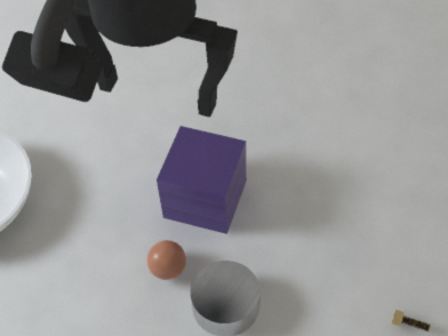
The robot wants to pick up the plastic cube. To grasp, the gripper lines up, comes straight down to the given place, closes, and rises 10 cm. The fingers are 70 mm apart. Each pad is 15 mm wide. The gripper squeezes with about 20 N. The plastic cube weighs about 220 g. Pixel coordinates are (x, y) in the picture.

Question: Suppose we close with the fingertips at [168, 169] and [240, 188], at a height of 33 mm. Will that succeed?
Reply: Yes
